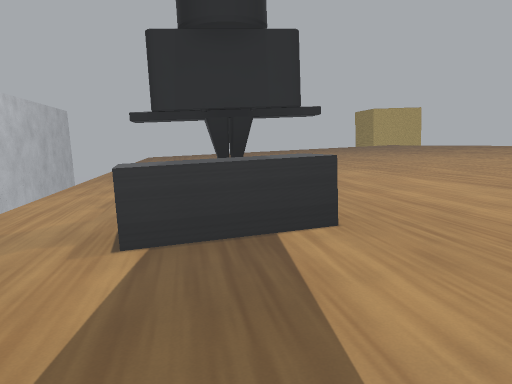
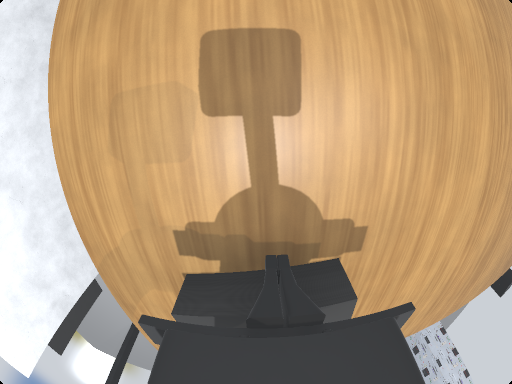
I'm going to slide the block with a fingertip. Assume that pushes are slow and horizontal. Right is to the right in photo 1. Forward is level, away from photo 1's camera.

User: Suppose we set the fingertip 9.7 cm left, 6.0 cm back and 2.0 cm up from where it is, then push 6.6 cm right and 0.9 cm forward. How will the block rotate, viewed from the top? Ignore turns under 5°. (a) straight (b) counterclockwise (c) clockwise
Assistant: a
